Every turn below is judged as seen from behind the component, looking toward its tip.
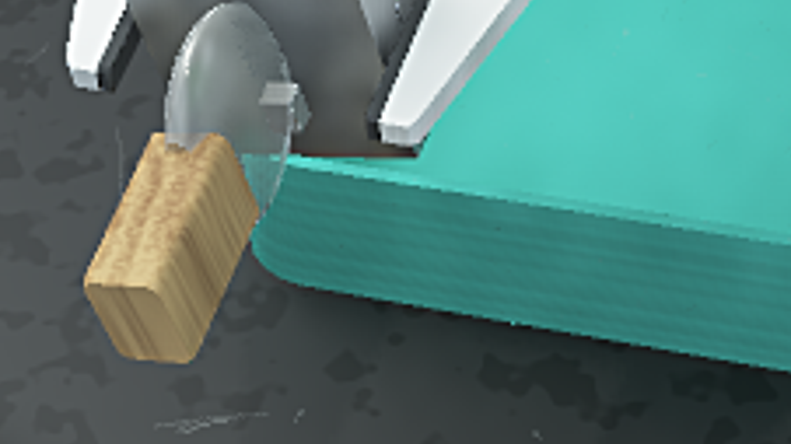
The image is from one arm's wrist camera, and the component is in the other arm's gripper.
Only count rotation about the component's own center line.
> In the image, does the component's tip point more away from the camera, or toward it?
toward
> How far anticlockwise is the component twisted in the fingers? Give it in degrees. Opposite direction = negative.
-12.4
